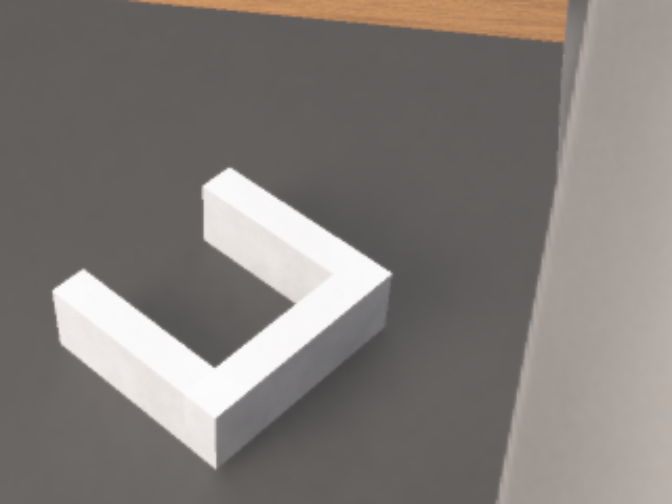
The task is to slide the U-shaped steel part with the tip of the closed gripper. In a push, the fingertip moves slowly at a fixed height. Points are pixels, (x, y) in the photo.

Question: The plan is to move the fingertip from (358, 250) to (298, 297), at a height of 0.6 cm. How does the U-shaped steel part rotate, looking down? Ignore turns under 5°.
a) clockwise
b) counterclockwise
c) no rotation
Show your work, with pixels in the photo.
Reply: In the photo, it goes mostly left.
The center of mass is at (241, 322). Projected to the push's height, it's at (241, 339).
The push's line passes through the center of mass.
Pushing left, through the center of mass, slides it with almost no turn.
Answer: c
